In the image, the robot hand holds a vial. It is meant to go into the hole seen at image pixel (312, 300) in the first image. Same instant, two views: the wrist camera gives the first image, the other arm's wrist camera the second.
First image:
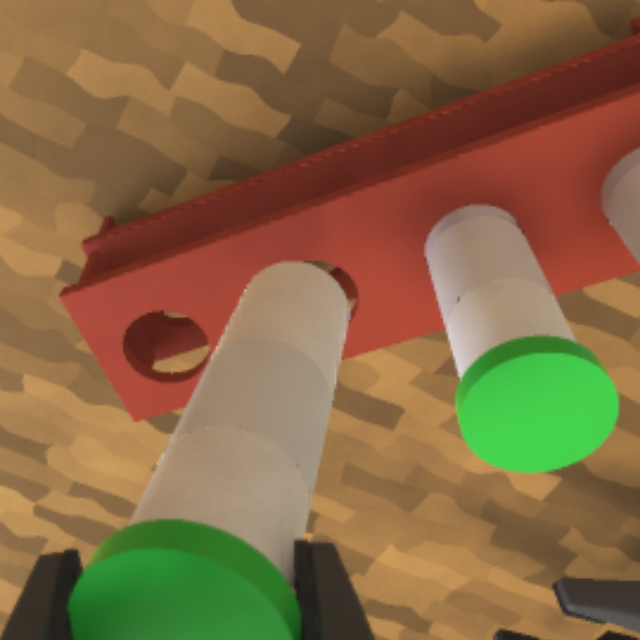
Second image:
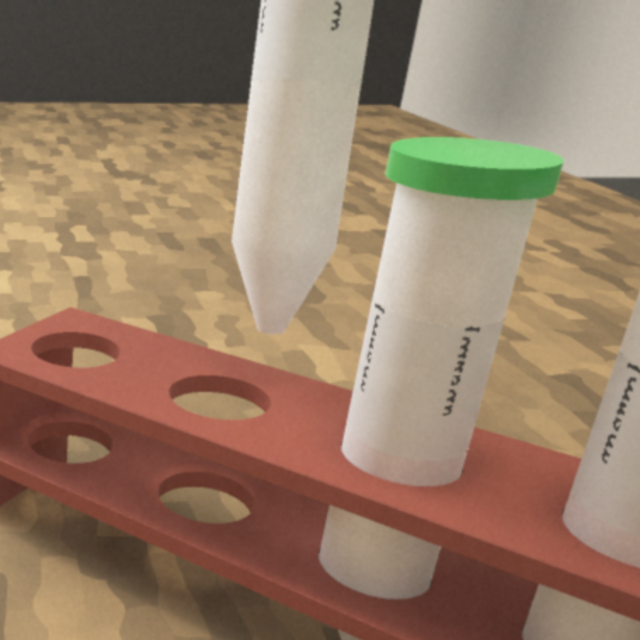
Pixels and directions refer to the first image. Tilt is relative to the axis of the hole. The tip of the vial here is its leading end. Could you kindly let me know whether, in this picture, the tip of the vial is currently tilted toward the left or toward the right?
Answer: The tip is tilted toward the right.
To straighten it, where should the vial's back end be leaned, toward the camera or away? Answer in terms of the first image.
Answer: It should be leaned away from the camera.
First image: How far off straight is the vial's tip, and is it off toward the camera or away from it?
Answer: 8°, away from the camera
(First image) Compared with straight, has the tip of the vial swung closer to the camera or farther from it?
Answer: farther
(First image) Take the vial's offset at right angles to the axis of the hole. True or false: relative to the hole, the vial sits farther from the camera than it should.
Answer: False
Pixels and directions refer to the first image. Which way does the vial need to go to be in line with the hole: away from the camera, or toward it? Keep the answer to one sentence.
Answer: It needs to go away from the camera.
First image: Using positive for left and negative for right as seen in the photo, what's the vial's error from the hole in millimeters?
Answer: +1.1 mm
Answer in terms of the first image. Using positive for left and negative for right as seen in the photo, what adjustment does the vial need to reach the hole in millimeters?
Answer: -1.1 mm
